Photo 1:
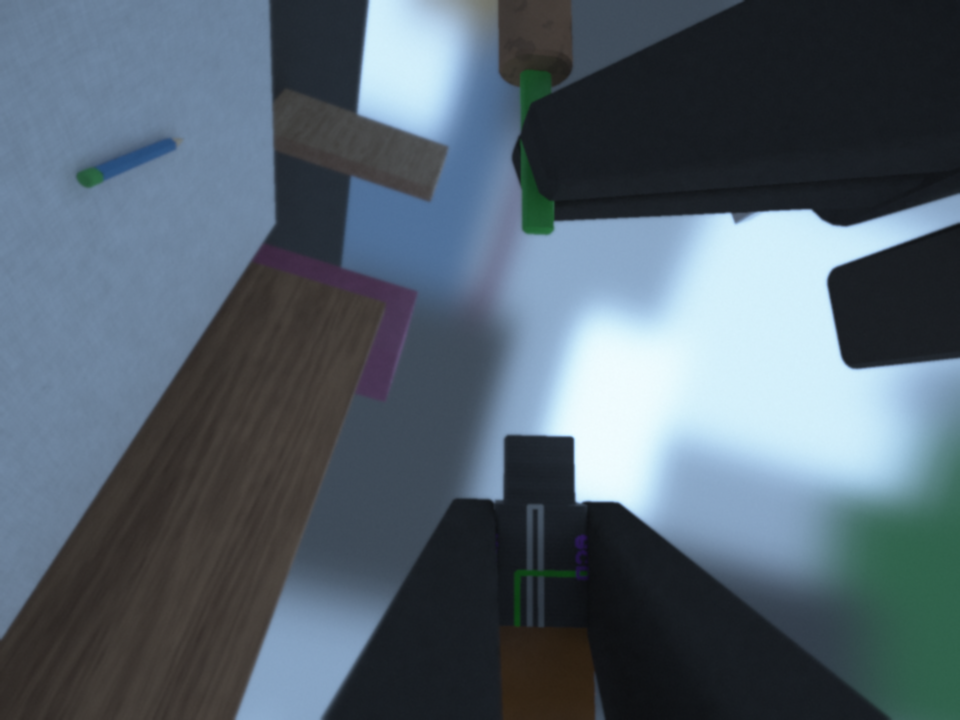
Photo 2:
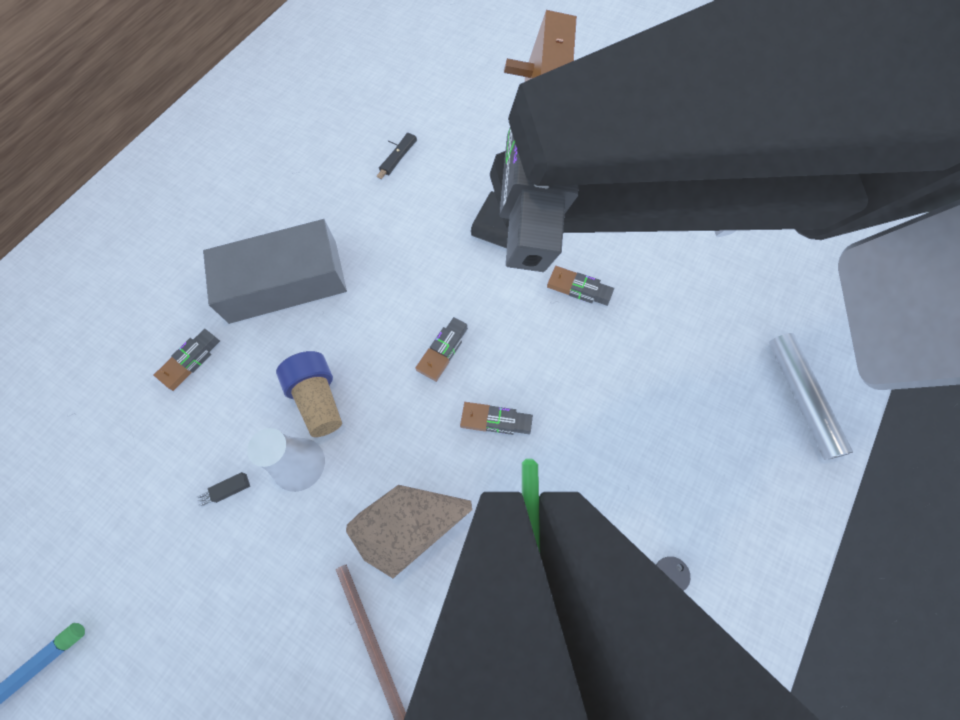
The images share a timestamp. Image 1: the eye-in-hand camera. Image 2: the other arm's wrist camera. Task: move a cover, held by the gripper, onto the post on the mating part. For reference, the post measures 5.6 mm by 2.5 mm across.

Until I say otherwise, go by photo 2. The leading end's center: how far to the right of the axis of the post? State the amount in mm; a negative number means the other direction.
+1

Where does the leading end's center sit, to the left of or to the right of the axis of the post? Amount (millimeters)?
1 mm right

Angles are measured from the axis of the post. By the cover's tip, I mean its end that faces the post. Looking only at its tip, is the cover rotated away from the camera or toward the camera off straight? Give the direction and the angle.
Toward the camera, 3°

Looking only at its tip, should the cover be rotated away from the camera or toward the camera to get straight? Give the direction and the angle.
Away from the camera, 3°

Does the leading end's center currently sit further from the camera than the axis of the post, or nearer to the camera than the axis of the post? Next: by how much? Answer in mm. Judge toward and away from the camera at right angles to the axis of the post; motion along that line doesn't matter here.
1 mm further

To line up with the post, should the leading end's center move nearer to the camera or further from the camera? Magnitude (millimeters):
1 mm nearer

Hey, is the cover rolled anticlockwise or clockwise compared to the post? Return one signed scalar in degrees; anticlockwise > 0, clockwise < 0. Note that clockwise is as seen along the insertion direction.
+8

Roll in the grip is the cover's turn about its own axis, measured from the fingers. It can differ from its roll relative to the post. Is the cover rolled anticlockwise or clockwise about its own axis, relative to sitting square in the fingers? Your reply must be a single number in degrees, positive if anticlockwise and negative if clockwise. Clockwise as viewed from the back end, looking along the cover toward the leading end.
0
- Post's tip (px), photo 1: [538, 233]
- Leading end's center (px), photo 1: [537, 436]
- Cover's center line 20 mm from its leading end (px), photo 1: [538, 569]
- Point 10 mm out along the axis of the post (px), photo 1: [539, 291]
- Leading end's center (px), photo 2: [532, 260]
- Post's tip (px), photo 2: [529, 459]
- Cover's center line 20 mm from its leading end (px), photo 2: [540, 155]
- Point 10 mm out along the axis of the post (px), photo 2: [529, 398]
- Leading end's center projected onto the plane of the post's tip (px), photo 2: [534, 459]
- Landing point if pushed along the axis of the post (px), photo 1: [534, 231]
